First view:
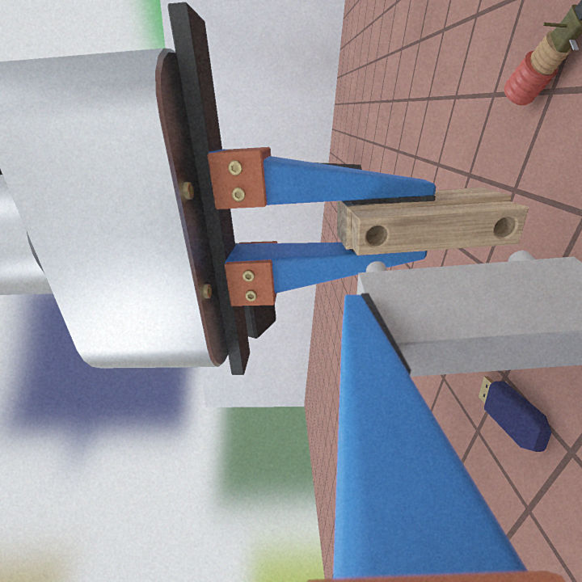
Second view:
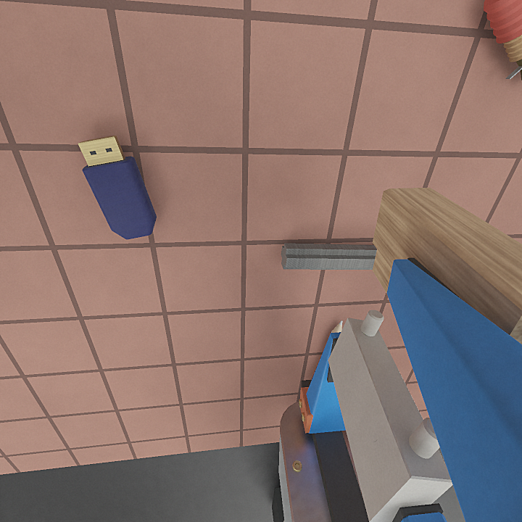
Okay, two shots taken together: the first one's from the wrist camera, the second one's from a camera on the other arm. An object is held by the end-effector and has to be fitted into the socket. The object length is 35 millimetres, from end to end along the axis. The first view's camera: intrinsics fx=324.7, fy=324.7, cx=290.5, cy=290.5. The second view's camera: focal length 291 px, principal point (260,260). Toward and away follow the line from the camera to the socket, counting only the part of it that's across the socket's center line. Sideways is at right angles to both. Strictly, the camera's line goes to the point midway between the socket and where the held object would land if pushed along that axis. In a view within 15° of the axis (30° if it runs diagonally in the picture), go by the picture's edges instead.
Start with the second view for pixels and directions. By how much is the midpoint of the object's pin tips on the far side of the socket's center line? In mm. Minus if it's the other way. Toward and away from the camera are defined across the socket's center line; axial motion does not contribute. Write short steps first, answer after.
The second view: leading end at (400,359), socket at (425,322)
The first view: leading end at (445,262), socket at (441,232)
Let g be the gap along the axis, d the offset away from the second view's camera, and s the offset to the right in the second view
s ≈ -2.6 mm
In the second view it looks 13.0 mm out along the axis: 0.79 g - 0.62 d - 0.01 s = 13.0
In the first view it looks 6.7 mm across the axis (down is positive): -0.93 d - 0.36 s = 6.7
Solving: g = 11.6 mm, d = -6.2 mm
So: -6.2
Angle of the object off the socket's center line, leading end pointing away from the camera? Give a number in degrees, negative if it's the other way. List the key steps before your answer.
Leading end at (400,359)
30 mm back along its center line: (363,417)
If it were straight, that would be at (380,415)
The difference has a component of 11.3 px closer to the camera
At about 2.44 px/mm, that's 11.3 / 2.44 = 4.6 mm
Its rear end leans asin(4.6 / 30) = 9° that way, so its leading end points farther from the camera
So: 9
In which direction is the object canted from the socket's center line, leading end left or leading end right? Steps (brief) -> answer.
Leading end at (400,359)
30 mm back along its center line: (363,417)
If it were straight, that would be at (380,415)
The difference has a component of 15.2 px left
At about 3.25 px/mm, that's 15.2 / 3.25 = 4.7 mm
Its rear end leans asin(4.7 / 30) = 9° that way, so its leading end points right
So: Right
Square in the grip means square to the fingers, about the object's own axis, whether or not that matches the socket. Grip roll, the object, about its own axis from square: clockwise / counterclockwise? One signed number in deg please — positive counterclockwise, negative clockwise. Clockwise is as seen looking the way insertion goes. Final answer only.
4
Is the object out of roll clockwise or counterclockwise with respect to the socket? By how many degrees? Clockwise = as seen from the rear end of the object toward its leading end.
1° counterclockwise
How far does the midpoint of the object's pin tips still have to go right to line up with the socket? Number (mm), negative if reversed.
2.6
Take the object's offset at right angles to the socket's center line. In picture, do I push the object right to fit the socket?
Yes
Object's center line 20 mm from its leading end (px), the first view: (478,308)
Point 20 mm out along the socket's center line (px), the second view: (407,367)
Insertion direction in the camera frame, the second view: [-0.02, -0.85, -0.53]
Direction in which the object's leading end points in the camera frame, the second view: [0.20, -0.85, -0.49]
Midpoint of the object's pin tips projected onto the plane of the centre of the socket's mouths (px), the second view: (410,331)
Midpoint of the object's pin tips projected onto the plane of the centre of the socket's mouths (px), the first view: (429,250)
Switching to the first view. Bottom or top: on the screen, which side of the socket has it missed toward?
bottom
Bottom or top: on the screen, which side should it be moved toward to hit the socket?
top
